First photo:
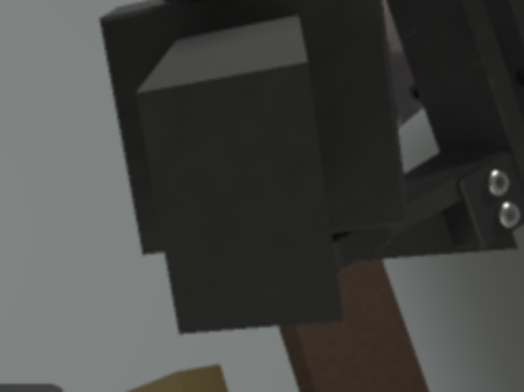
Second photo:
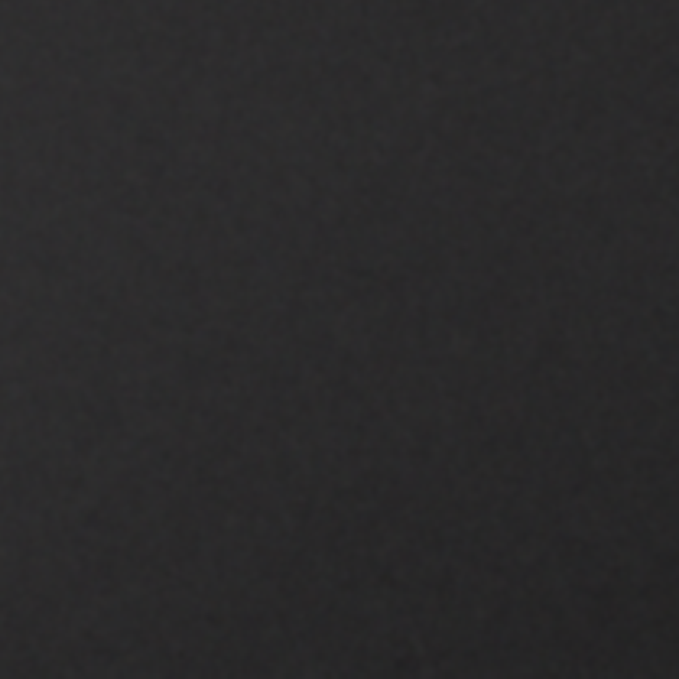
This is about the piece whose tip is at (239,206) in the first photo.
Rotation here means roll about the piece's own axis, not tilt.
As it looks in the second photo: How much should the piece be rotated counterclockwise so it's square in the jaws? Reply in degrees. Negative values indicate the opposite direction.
-11

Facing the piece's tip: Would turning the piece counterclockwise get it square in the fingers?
Yes

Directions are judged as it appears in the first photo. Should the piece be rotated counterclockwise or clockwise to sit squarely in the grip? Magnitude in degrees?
Counterclockwise, 11 deg

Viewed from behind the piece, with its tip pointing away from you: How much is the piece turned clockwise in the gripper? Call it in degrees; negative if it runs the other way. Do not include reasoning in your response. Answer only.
-11
